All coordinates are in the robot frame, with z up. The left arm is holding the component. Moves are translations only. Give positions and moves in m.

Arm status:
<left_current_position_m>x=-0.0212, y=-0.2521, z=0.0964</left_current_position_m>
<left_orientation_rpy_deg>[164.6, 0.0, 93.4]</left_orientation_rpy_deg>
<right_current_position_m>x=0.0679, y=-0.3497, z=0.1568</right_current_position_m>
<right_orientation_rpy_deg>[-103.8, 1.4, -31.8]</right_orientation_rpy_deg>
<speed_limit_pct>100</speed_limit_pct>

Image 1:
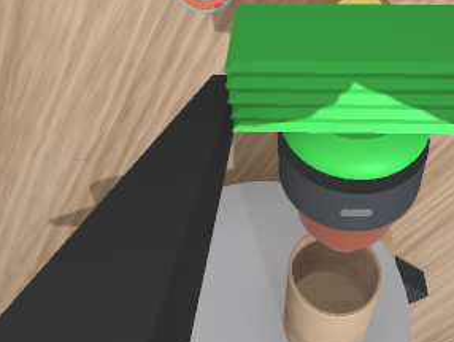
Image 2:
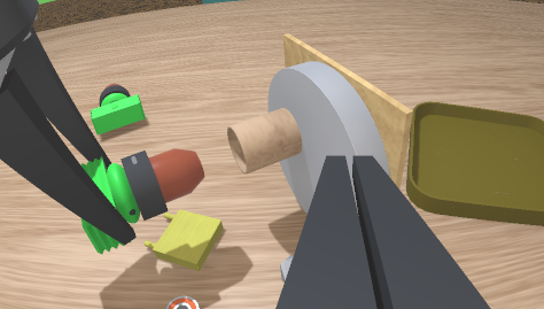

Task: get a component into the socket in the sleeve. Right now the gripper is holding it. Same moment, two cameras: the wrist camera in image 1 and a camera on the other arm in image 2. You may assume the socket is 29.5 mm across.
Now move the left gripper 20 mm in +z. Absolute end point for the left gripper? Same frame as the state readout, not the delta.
x=-0.0212, y=-0.2521, z=0.1164
